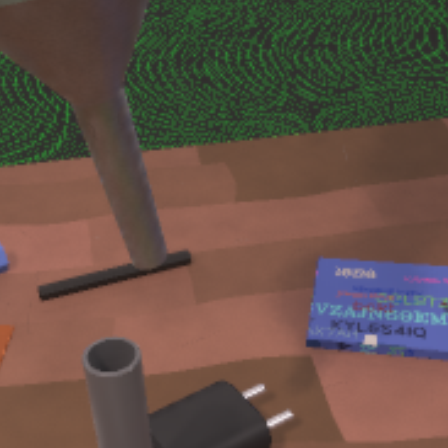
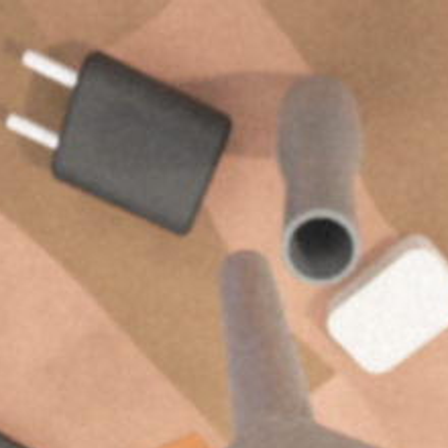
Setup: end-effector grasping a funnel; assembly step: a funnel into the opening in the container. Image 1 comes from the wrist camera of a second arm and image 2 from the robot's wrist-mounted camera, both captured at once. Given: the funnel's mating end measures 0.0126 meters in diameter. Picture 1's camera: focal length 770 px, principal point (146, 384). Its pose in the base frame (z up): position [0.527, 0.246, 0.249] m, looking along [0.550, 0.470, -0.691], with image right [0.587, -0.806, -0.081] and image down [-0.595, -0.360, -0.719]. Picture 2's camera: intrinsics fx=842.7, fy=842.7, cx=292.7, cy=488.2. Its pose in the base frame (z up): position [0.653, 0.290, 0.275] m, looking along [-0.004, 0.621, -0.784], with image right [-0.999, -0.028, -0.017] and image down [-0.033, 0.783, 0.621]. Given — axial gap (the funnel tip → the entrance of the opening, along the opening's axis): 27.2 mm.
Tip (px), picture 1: (149, 257)
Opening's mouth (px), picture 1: (111, 355)
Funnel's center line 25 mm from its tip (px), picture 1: (124, 179)
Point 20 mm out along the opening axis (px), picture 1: (103, 300)
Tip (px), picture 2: (245, 274)
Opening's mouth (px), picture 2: (320, 249)
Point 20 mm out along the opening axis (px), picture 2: (321, 290)
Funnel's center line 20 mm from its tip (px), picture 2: (257, 335)
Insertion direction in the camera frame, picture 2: [0.02, -0.62, 0.78]
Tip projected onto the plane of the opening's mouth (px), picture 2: (253, 219)
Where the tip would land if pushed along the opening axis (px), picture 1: (157, 334)

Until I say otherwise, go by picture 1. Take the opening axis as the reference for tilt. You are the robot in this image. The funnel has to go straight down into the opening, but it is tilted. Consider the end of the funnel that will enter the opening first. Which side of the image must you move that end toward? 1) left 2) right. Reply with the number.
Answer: 1

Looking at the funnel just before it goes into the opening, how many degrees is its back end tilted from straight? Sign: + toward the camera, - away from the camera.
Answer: +3°

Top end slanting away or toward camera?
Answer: toward

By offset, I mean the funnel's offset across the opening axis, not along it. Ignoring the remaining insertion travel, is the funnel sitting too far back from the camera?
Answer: Yes.

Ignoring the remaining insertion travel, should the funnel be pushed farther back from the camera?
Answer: No.

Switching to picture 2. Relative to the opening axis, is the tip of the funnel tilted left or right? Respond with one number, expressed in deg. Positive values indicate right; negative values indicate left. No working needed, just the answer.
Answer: -9

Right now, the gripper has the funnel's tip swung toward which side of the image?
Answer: Left

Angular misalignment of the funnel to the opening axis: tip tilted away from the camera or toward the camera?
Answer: Toward

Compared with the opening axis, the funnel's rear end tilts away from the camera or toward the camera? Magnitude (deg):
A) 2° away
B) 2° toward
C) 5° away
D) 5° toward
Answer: C
